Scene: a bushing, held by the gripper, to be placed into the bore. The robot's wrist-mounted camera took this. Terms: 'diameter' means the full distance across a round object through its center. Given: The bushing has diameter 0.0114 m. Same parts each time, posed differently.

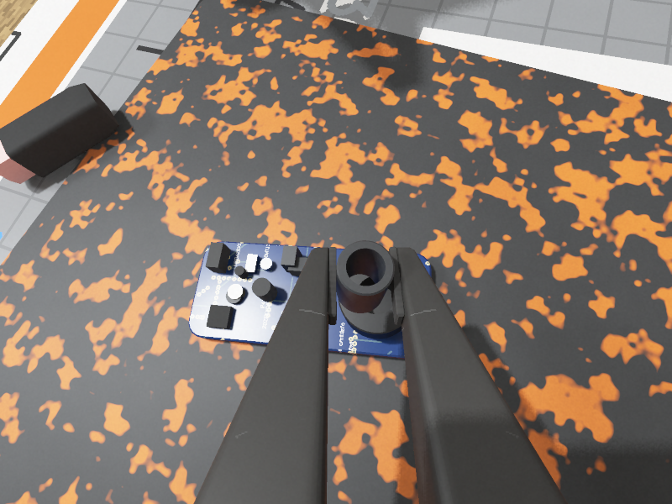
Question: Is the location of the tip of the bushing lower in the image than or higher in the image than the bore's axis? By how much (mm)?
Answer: Lower, 5.2 mm

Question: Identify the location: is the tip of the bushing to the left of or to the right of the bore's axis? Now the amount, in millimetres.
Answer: Left, 3.5 mm

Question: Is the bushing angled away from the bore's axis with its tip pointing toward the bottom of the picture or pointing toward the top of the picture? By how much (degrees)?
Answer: Up, 0.3°
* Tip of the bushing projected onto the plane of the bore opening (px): x=365, y=311

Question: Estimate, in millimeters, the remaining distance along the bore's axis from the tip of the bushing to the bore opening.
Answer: Unclear from nearly end-on: roughly 18 to 31 mm. A side view would help.

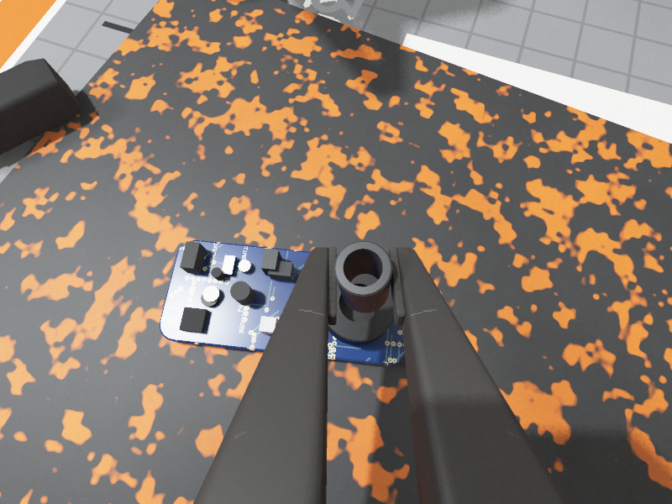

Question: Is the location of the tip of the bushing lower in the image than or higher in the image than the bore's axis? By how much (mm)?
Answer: Lower, 2.4 mm

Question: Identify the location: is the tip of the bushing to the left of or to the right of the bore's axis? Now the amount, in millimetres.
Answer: Left, 0.1 mm

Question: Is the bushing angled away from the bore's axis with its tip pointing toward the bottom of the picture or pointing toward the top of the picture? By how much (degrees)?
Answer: Down, 0.4°
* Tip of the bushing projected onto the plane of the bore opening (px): x=358, y=310

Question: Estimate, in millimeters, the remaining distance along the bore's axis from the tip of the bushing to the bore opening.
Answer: Unclear from nearly end-on: roughly 19 to 32 mm. A side view would help.

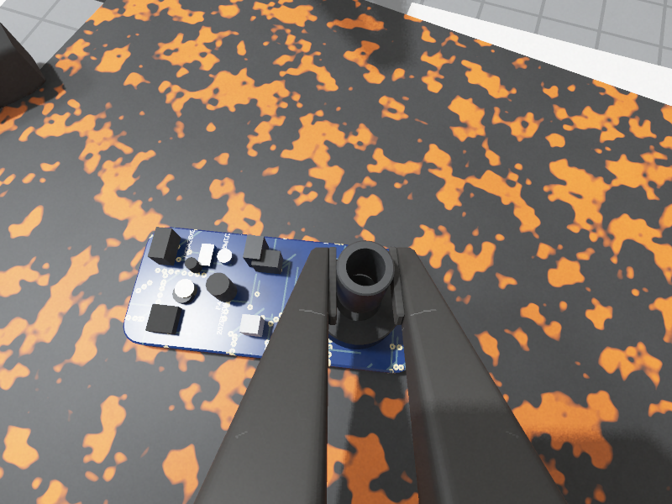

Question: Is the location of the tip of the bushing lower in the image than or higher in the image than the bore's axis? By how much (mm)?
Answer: 0.0 mm

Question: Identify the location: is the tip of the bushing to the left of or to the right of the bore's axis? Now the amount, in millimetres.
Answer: 0.0 mm

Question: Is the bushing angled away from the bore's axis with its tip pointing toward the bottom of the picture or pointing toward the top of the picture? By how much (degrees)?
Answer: 0.0°
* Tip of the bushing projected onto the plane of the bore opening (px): x=358, y=297

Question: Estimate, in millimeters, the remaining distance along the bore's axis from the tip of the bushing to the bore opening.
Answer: Unclear from nearly end-on: roughly 1 to 12 mm. A side view would help.

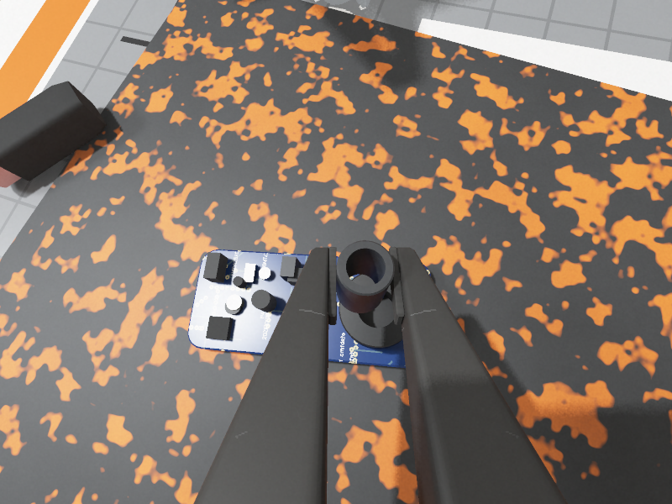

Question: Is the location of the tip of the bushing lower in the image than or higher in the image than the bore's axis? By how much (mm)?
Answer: Higher, 0.4 mm

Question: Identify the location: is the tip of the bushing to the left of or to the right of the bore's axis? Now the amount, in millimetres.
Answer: Left, 4.0 mm

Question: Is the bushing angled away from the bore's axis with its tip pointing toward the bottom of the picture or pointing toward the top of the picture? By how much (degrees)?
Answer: Down, 3.3°
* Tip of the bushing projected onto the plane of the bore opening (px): x=364, y=306

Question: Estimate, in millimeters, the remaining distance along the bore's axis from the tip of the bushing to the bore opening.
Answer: Unclear from nearly end-on: roughly 19 to 32 mm. A side view would help.

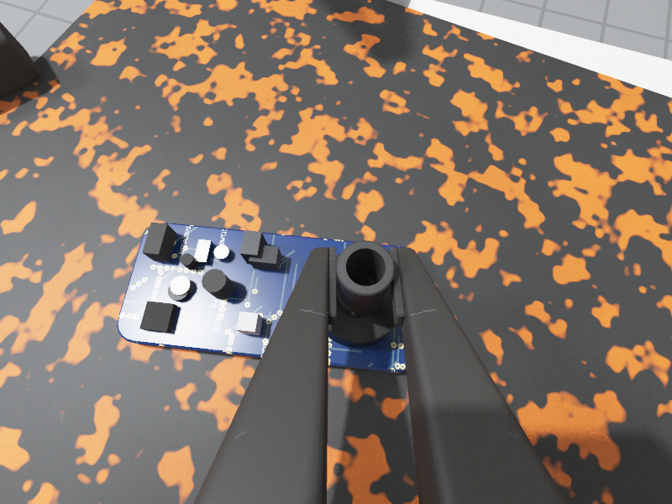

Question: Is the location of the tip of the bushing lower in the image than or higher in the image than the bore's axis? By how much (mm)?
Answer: Lower, 0.1 mm

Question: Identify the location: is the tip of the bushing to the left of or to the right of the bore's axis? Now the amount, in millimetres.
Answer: Right, 0.1 mm

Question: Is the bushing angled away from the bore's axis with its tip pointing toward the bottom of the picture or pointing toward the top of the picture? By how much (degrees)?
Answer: 0.0°
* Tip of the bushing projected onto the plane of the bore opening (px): x=359, y=294

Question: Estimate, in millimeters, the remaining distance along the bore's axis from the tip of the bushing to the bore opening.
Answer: Unclear from nearly end-on: roughly 0 to 8 mm. A side view would help.

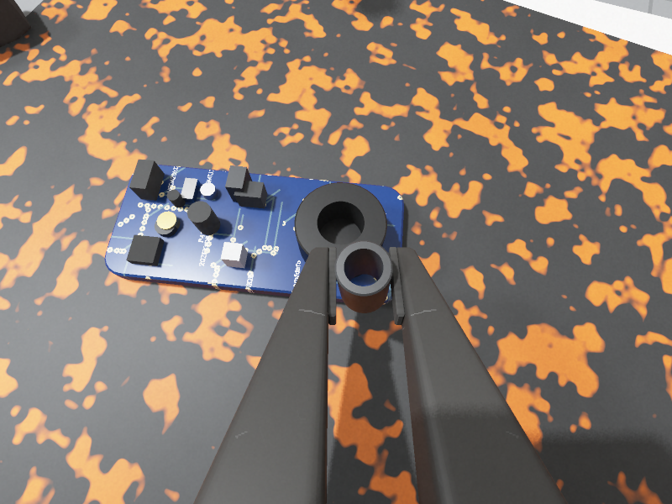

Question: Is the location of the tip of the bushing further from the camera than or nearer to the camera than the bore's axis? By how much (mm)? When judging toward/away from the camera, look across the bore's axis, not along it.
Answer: Nearer, 17.0 mm

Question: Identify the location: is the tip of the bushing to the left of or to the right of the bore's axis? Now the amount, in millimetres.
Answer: Right, 7.7 mm

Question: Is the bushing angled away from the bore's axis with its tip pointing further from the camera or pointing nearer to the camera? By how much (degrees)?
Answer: Further, 0.7°
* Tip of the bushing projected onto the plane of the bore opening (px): x=363, y=290
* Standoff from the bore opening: 0.6 mm

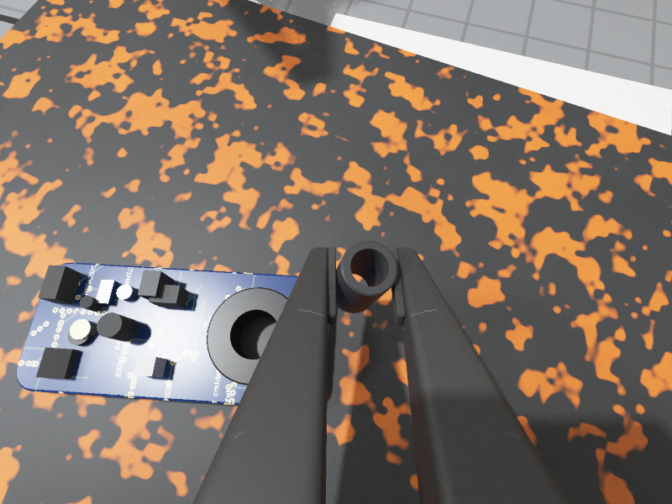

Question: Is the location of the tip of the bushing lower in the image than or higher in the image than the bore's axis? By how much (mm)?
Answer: Higher, 9.7 mm

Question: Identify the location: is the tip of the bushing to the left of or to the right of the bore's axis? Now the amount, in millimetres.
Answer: Right, 24.0 mm

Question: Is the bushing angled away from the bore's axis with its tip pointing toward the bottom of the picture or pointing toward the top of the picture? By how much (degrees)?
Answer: Up, 0.2°
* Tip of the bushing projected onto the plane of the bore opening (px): x=351, y=295

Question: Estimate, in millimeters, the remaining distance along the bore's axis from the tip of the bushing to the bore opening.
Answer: Unclear from nearly end-on: roughly 0 to 10 mm. A side view would help.

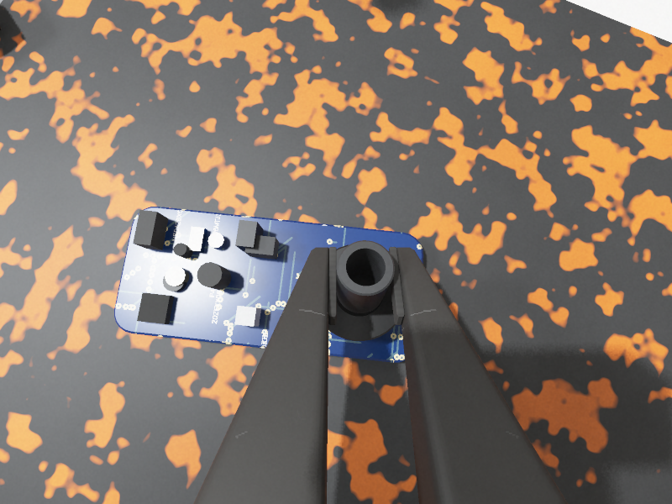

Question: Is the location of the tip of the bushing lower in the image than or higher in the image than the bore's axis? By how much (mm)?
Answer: Higher, 0.2 mm

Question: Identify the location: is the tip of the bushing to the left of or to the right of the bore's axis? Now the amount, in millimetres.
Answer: Right, 0.1 mm

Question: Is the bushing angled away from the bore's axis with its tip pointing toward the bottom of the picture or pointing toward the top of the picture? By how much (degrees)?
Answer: Down, 9.6°
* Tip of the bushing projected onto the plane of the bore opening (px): x=359, y=290

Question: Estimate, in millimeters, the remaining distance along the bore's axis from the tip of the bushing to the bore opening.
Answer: Unclear from nearly end-on: roughly 0 to 6 mm. A side view would help.
